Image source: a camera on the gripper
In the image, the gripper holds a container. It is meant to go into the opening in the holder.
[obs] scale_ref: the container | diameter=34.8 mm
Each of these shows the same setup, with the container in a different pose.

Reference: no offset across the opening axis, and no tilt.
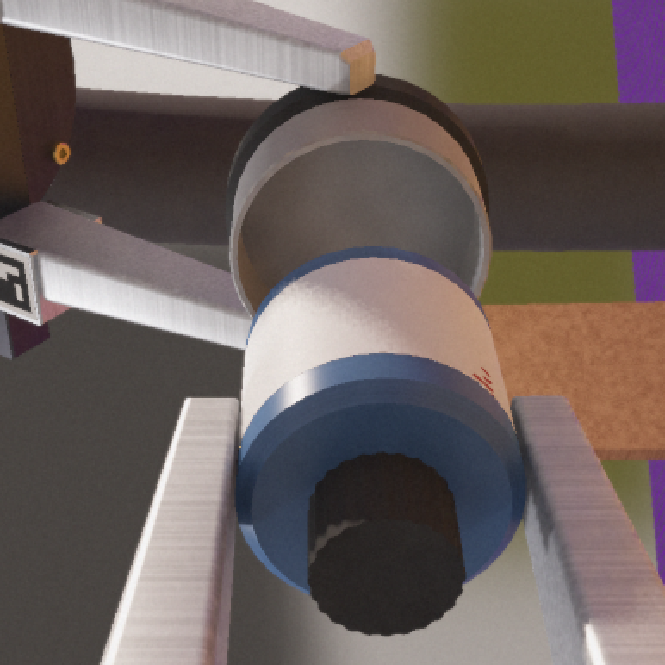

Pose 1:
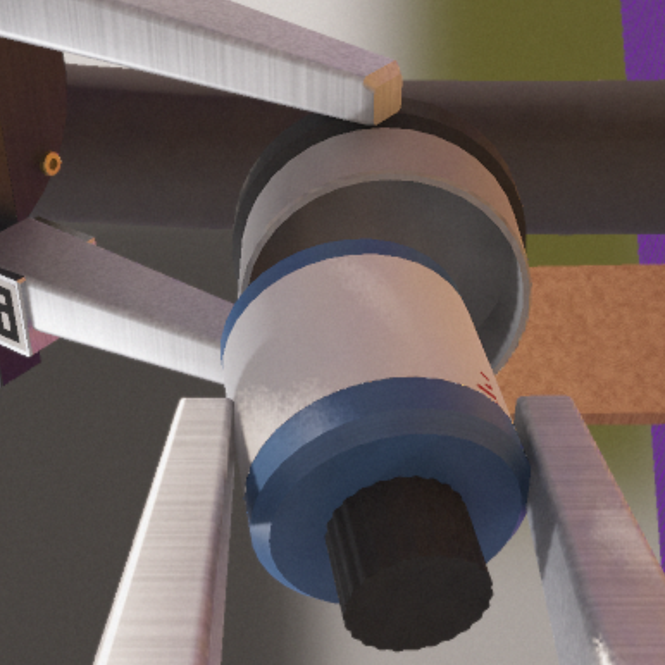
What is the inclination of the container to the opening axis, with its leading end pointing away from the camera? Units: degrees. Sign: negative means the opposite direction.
-8
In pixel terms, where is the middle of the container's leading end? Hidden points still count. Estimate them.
(341, 333)

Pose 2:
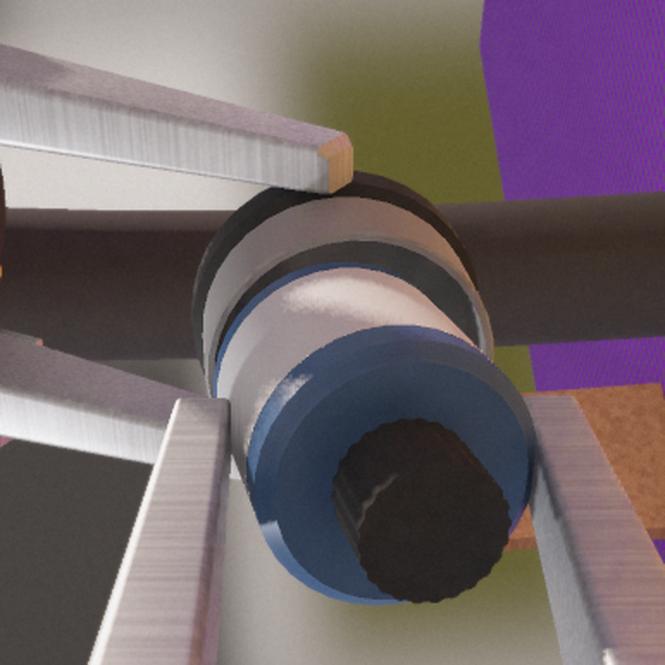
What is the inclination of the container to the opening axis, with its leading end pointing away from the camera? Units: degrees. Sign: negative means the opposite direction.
4
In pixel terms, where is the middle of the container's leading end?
(331, 375)

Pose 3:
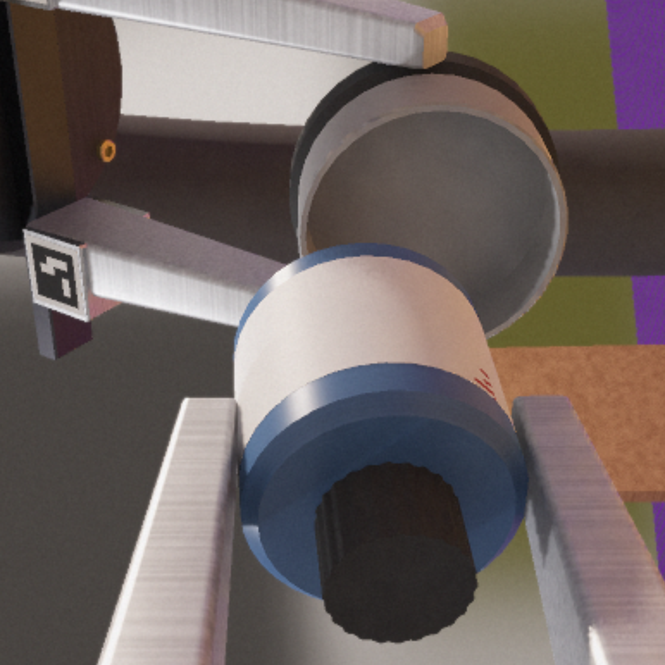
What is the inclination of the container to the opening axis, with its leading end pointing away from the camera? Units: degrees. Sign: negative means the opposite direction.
-6
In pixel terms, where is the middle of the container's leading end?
(355, 343)

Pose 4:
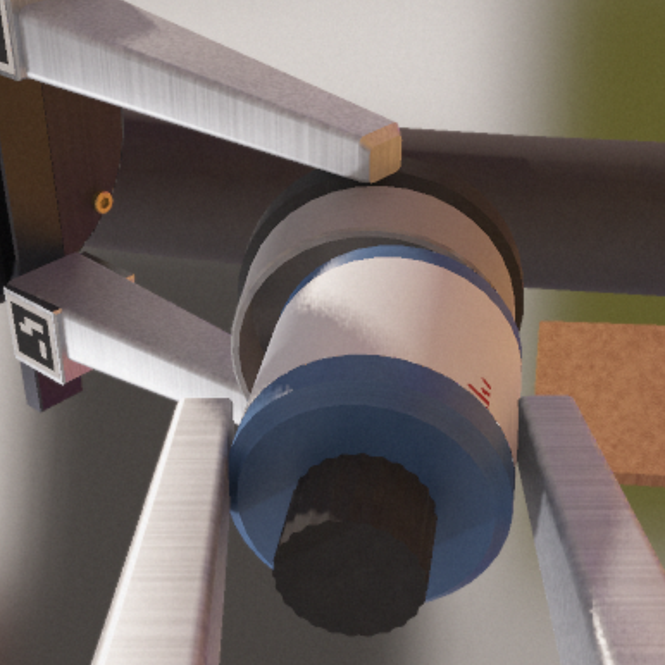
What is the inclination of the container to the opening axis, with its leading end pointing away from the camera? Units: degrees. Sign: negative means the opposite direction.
-1
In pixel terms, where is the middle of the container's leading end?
(398, 349)

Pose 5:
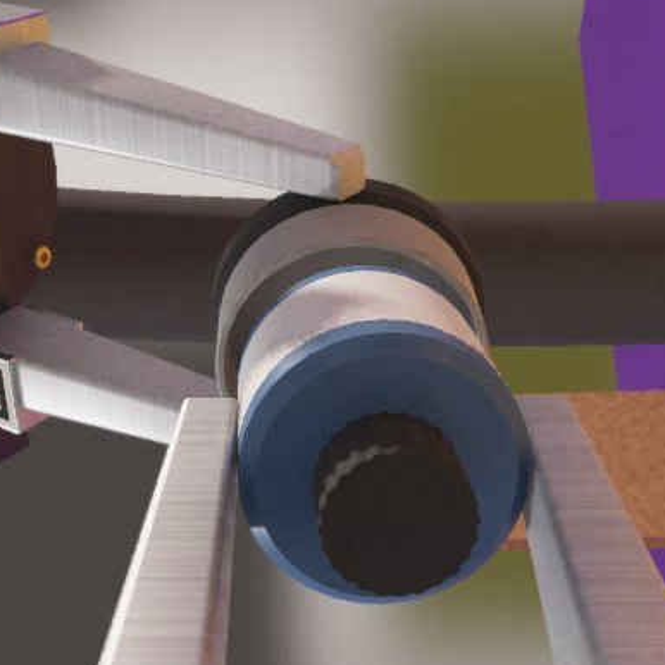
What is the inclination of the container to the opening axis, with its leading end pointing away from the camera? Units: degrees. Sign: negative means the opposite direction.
9
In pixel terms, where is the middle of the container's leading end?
(358, 380)

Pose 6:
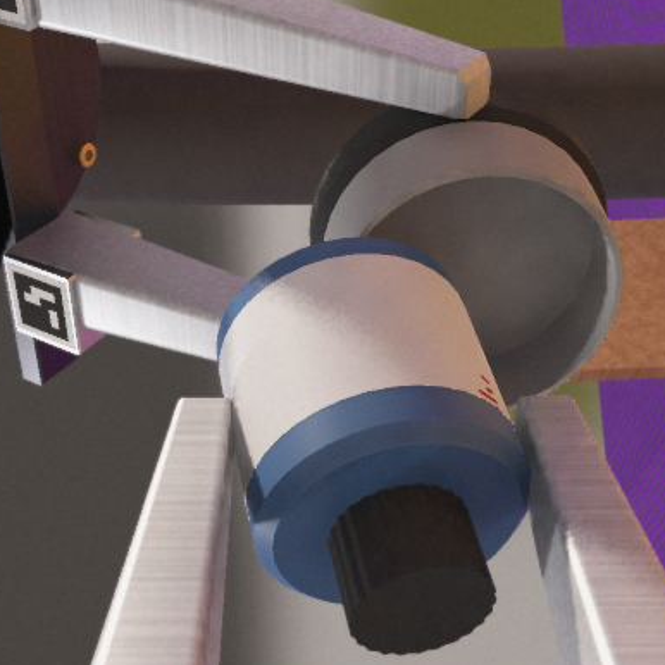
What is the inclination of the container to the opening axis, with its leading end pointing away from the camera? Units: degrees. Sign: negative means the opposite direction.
-10
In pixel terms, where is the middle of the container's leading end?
(336, 327)

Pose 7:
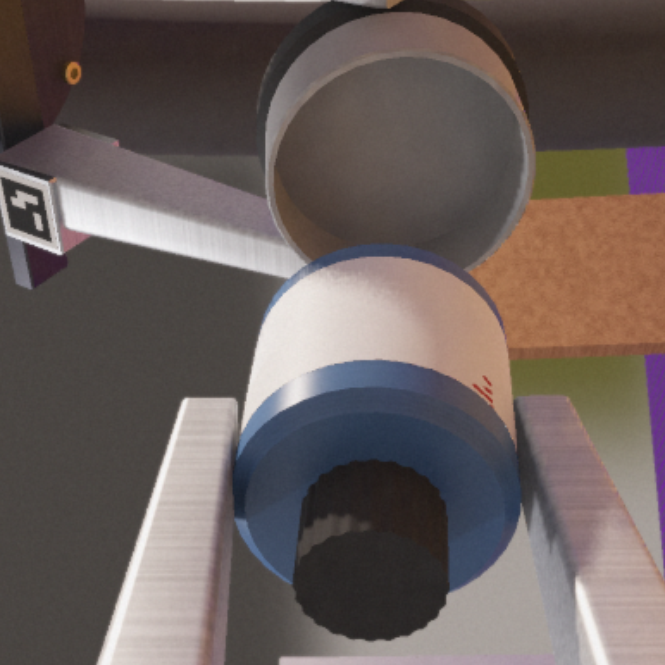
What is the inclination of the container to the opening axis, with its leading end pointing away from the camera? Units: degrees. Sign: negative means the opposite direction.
3
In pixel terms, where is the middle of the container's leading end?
(381, 345)
